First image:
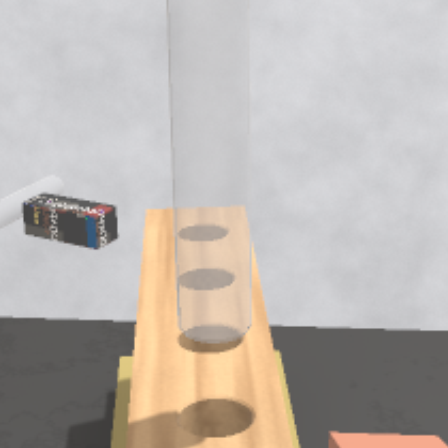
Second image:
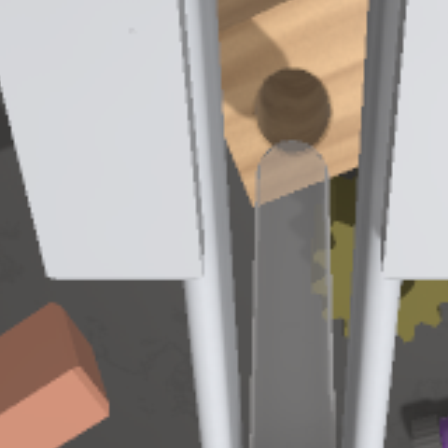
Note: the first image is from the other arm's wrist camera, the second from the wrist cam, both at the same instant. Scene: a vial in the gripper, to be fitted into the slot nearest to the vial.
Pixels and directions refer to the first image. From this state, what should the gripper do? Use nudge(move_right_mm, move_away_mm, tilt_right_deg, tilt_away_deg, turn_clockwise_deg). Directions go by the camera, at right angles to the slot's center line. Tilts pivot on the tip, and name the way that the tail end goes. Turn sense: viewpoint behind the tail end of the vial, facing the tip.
nudge(-0.3, 0.1, 0, 0, 0)
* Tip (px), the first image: [214, 328]
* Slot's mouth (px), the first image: [215, 415]
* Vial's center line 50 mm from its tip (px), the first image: [208, 36]
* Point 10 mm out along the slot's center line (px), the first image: [214, 367]
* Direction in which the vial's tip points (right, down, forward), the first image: [0.01, 0.90, 0.43]
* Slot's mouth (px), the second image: [292, 113]
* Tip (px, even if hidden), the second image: [292, 176]
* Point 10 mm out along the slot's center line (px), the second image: [292, 147]
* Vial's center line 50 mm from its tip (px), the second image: [292, 380]
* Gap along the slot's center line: 18 mm
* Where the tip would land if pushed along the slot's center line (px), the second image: [292, 115]
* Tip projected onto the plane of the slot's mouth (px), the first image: [217, 416]
